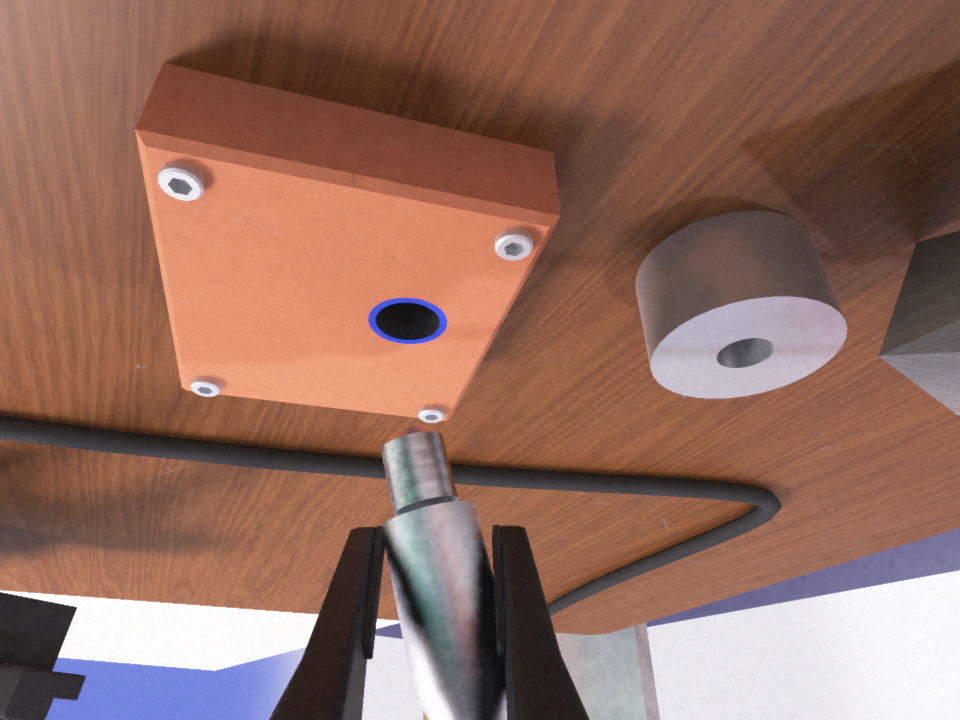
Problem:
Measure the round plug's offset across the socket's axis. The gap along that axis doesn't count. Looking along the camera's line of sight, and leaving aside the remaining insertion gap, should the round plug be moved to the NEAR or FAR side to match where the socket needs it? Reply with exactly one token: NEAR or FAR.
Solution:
NEAR

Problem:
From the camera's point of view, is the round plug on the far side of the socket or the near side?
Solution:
The far side

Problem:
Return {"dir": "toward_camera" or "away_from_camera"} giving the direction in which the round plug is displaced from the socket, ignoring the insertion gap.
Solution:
{"dir": "away_from_camera"}

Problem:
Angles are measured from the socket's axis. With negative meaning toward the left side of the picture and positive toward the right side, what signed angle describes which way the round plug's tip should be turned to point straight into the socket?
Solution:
+14.7°

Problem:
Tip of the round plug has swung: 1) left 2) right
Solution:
1

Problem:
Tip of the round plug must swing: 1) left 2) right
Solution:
2

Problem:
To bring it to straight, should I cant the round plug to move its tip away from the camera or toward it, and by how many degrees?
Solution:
Tip away from the camera, 6.9°

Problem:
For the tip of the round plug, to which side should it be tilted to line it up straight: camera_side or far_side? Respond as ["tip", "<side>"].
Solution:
["tip", "far_side"]

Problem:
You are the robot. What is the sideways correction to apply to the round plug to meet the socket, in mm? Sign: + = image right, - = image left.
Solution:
-1 mm
